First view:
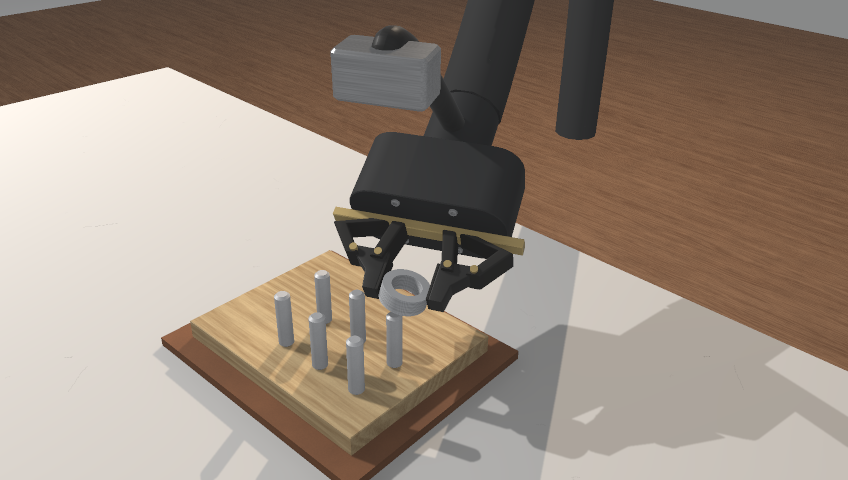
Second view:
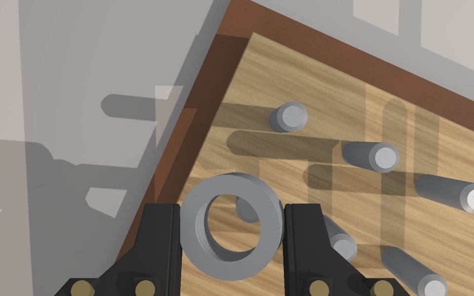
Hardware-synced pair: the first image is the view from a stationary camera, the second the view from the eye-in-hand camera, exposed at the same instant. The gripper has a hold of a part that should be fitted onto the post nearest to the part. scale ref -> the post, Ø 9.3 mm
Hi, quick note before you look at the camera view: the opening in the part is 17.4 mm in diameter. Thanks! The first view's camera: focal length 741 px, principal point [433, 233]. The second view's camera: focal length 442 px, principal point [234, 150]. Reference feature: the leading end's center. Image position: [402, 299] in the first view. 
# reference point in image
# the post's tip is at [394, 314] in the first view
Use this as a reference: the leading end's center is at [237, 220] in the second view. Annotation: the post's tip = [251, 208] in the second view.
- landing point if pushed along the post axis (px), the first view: [402, 313]
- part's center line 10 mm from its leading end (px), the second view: [227, 227]
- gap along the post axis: 10 mm
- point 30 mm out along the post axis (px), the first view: [394, 269]

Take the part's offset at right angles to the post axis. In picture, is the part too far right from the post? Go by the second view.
No
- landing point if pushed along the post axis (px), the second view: [237, 214]

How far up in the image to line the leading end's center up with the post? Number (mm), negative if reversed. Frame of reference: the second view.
2

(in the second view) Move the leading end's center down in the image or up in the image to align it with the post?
up

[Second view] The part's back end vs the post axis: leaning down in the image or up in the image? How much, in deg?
up, 0.7 degrees

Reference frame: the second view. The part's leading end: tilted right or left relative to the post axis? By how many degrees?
right, 14.3 degrees

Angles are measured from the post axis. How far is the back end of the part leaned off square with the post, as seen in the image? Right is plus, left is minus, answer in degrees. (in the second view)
-14.3°
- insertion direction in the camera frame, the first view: [-0.02, 0.86, 0.51]
